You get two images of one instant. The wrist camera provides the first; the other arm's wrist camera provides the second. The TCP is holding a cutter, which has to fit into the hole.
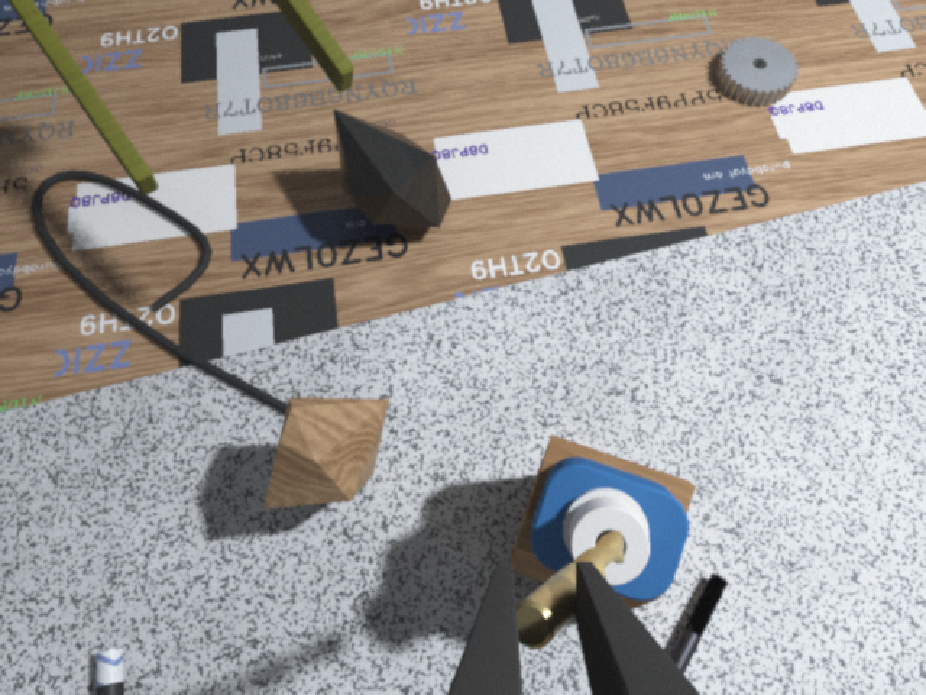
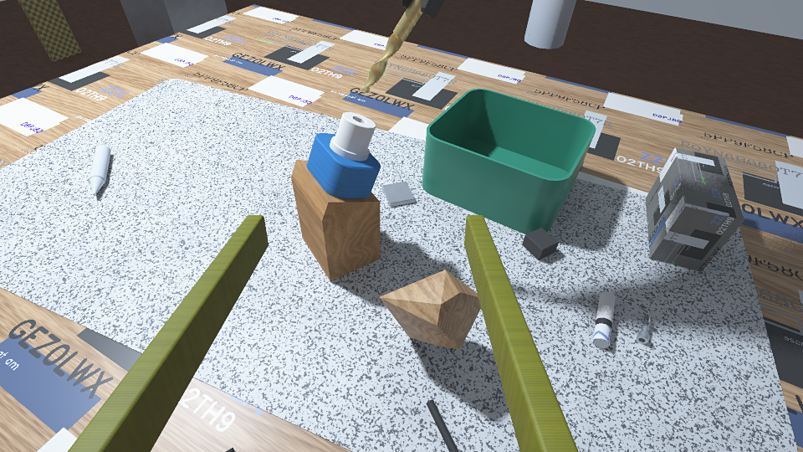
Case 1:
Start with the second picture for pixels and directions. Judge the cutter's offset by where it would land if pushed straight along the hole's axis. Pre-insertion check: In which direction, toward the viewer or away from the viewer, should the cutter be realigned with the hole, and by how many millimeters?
Away from the viewer, 3.5 mm

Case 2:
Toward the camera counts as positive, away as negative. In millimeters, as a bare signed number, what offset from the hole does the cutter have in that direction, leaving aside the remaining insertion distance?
3.5

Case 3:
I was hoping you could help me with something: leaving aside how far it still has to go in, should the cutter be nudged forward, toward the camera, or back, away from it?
back

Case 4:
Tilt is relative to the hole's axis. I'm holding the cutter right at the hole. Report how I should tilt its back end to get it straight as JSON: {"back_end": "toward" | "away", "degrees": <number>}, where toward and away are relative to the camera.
{"back_end": "away", "degrees": 11}

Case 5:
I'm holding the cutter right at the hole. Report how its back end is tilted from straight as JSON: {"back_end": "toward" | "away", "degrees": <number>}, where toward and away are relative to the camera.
{"back_end": "toward", "degrees": 11}

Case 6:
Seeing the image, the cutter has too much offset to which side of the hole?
The left

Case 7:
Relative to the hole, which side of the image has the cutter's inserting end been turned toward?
Left

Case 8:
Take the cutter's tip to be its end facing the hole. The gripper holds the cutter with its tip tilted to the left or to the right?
The tip is tilted to the left.

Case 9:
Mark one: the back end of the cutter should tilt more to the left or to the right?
left
